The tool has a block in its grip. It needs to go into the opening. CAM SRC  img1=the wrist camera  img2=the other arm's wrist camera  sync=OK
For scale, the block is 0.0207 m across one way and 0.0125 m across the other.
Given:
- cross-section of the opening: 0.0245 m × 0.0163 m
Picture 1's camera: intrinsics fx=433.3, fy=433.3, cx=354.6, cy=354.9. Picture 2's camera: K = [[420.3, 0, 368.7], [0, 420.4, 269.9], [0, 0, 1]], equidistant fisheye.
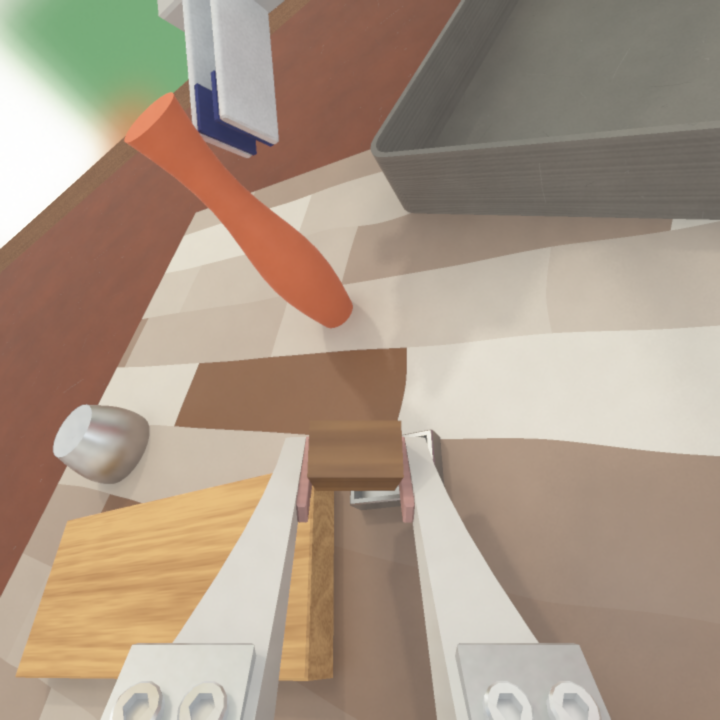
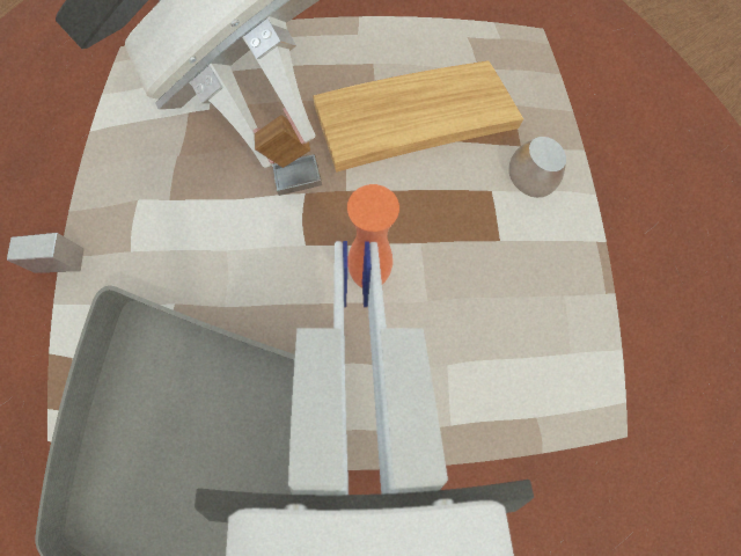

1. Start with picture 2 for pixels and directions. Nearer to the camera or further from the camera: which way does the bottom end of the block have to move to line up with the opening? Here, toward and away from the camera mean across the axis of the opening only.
nearer
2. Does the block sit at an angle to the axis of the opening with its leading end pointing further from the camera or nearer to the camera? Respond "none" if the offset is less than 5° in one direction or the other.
nearer
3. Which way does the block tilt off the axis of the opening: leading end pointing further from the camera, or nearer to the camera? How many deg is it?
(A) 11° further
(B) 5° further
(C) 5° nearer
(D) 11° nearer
D
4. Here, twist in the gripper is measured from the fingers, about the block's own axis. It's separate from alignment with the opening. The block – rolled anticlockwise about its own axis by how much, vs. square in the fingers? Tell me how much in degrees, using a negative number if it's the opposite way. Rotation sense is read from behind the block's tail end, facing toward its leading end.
0
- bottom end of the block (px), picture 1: (355, 466)
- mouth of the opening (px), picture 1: (390, 467)
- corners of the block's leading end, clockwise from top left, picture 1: (317, 443), (392, 443), (394, 491), (316, 491)
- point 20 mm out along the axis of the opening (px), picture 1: (357, 445)
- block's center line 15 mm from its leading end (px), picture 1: (355, 456)
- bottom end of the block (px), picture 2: (295, 151)
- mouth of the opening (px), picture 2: (296, 171)
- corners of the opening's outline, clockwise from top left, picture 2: (274, 165), (312, 156), (318, 178), (278, 187)
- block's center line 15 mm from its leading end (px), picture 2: (278, 139)
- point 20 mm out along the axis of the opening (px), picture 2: (291, 154)
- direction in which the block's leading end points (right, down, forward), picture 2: [0.50, 0.25, 0.83]
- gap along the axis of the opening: 16.0 mm
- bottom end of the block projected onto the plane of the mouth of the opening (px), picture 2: (299, 165)
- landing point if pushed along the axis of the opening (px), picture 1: (382, 482)
